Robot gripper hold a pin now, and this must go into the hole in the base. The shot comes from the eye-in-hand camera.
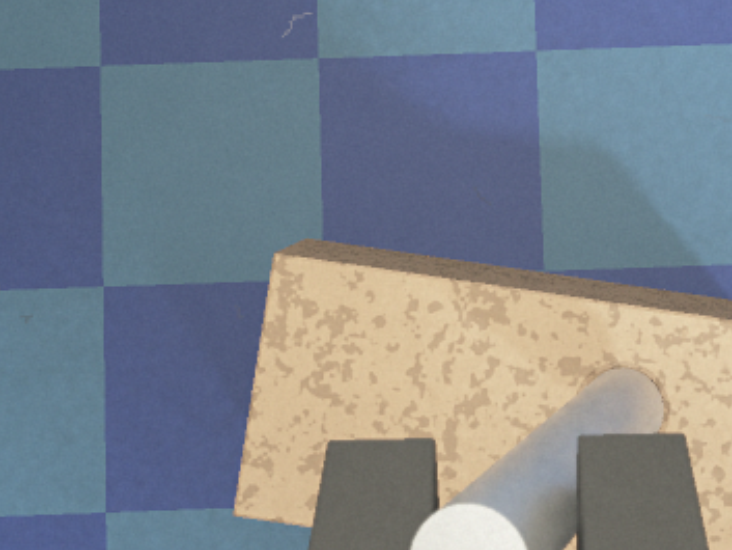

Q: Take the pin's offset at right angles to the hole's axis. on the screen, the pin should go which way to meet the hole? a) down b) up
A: a
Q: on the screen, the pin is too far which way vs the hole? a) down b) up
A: b
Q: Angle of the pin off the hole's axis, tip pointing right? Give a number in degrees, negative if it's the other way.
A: +13
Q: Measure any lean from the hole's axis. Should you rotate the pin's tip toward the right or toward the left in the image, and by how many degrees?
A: Toward the left, 13°
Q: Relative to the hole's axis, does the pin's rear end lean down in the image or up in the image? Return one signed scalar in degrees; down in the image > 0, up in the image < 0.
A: +1
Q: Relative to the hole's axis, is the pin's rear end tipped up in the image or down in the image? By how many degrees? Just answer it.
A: 1° down
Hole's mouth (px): [621, 410]
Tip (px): [623, 408]
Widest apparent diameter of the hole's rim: 87 px
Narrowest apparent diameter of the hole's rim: 85 px
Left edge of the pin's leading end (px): [584, 407]
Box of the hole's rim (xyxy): [578, 366, 664, 454]
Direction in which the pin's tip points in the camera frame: [0.22, 0.07, 0.97]
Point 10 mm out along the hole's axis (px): [627, 424]
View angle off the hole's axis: 9°
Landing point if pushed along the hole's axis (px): [619, 397]
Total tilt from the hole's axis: 13°
